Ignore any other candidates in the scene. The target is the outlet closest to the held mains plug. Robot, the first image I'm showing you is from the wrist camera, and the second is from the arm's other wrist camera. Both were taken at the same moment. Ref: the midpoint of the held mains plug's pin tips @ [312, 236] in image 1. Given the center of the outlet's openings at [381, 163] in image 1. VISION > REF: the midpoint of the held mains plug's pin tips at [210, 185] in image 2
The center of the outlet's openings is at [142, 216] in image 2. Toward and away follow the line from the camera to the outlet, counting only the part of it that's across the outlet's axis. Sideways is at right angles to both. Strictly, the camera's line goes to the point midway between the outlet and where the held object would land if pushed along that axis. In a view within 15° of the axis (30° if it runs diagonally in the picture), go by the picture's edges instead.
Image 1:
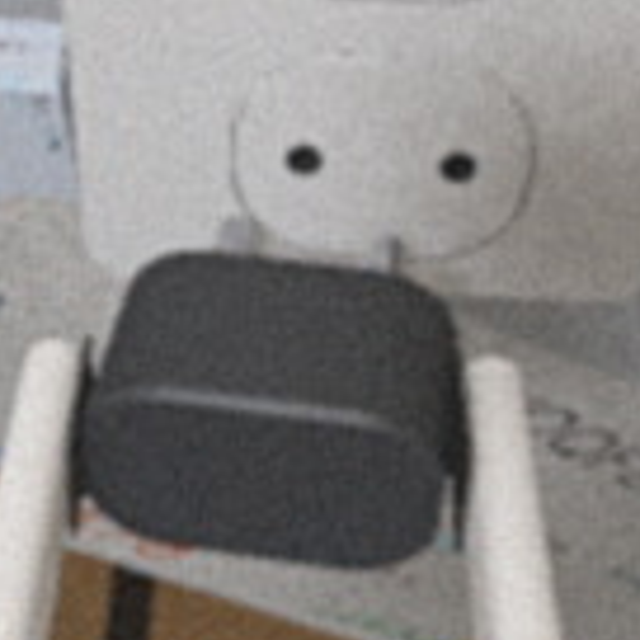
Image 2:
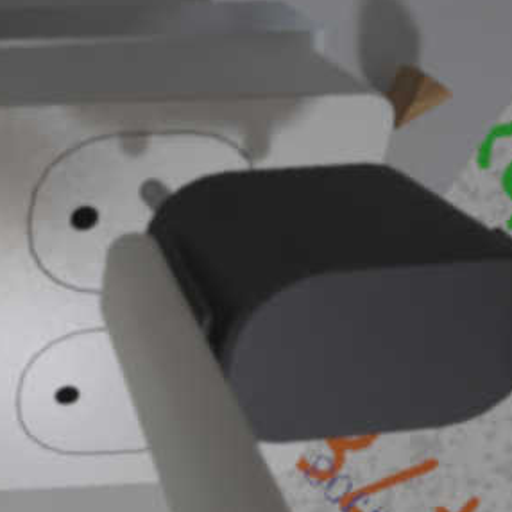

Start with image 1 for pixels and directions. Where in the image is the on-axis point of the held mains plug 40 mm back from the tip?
[260, 473]

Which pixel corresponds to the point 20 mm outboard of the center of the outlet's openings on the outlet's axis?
[378, 263]

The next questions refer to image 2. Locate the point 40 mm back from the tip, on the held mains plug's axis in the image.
[377, 343]

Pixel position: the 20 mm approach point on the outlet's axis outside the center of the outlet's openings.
[185, 286]

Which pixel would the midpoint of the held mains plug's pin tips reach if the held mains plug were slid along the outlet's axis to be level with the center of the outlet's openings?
[198, 170]

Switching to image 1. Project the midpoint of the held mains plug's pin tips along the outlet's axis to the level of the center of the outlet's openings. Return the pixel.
[314, 212]

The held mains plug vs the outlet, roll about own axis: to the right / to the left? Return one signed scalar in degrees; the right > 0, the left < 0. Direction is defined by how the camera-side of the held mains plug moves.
1

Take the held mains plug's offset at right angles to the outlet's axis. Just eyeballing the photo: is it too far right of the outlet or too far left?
It's too far left.

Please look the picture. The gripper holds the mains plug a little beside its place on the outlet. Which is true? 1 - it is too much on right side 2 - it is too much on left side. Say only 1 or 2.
2

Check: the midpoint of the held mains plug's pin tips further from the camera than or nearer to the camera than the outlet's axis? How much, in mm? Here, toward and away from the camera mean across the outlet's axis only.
further, 8 mm

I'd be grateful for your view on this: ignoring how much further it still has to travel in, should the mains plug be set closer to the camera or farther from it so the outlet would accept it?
closer

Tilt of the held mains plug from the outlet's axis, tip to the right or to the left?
right

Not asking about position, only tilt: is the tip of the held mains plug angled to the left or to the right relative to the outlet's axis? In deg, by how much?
right, 5°

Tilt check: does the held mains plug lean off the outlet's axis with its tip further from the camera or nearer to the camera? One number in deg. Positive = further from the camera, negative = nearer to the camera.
-2

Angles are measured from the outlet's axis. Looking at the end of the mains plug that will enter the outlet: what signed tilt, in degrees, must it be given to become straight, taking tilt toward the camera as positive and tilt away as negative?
-2°

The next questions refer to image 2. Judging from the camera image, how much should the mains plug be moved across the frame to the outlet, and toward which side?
11 mm toward the left
